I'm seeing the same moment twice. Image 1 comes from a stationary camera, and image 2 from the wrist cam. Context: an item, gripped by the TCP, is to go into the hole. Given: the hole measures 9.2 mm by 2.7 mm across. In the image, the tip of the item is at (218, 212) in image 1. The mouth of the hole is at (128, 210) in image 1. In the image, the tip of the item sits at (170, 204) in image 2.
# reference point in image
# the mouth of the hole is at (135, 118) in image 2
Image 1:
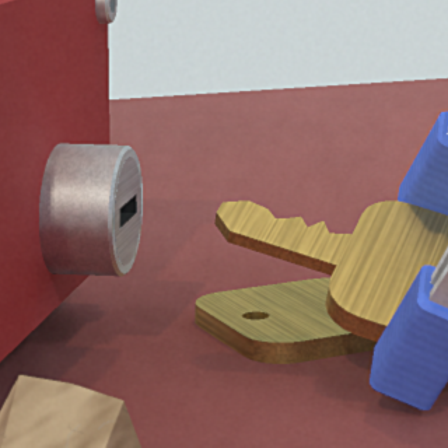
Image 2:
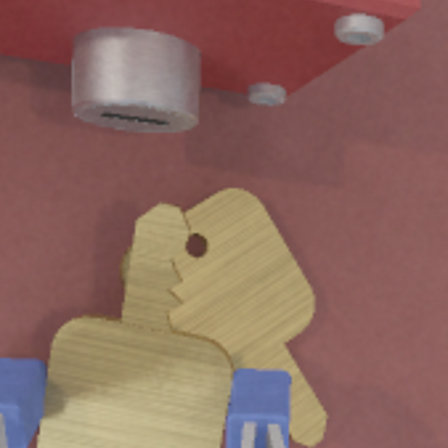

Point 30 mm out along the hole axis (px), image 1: (350, 218)
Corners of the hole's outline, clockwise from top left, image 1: (119, 208), (136, 193), (136, 213), (119, 228)
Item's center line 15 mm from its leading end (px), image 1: (322, 246)
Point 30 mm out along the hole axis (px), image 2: (129, 333)
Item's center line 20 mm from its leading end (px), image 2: (148, 338)
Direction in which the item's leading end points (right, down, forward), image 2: [0.21, -0.94, -0.26]
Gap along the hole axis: 11 mm
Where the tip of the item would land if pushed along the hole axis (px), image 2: (173, 126)
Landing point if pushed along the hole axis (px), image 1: (138, 210)
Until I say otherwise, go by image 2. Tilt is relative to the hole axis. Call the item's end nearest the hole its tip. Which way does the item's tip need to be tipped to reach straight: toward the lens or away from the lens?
Away from the lens, by 14°.
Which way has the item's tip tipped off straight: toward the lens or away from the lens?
Toward the lens, by 14°.
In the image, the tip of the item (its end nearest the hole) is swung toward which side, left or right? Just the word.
right
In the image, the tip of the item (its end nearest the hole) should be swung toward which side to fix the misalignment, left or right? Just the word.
left
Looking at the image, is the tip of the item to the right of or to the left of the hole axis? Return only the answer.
Right
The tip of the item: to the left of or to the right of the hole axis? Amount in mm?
5 mm right
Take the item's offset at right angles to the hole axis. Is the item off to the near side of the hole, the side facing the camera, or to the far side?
far
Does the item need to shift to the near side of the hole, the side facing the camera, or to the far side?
near
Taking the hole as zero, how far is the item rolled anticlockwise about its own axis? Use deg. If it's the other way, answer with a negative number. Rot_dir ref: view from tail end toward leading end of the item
21
